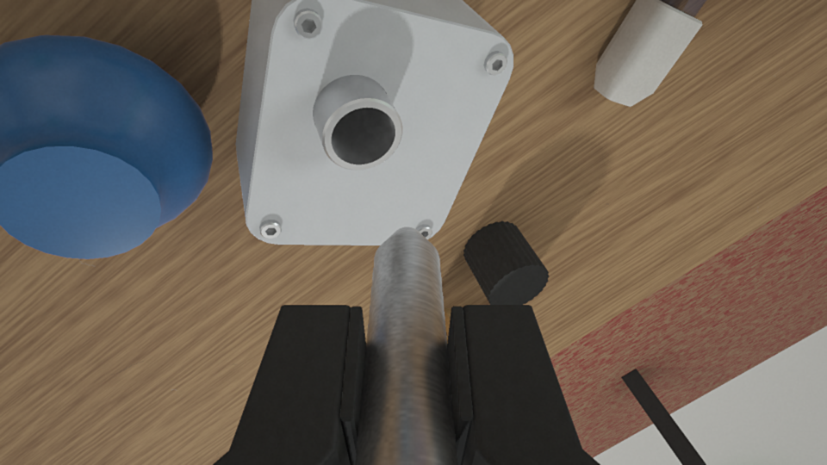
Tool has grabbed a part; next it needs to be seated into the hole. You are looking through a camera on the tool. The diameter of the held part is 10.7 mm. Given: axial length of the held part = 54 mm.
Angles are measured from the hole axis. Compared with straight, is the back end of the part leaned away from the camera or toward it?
Toward the camera

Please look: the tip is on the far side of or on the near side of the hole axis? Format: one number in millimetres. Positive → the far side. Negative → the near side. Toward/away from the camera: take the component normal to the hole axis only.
+9.9

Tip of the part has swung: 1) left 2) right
2

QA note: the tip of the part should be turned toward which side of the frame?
Left

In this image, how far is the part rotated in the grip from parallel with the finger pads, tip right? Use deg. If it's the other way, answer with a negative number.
0

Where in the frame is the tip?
[406, 239]

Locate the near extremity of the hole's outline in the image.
[351, 111]

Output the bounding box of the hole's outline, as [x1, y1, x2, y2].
[331, 107, 395, 164]

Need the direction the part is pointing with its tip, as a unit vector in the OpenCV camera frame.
[-0.01, -0.57, 0.82]

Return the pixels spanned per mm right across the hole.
5.4

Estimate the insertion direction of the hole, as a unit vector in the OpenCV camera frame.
[-0.32, -0.66, 0.68]

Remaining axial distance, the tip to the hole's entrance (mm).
18.4 mm

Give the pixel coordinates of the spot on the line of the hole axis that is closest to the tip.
[393, 199]

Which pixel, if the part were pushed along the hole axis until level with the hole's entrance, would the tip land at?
[378, 176]

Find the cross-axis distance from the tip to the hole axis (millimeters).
9.9 mm
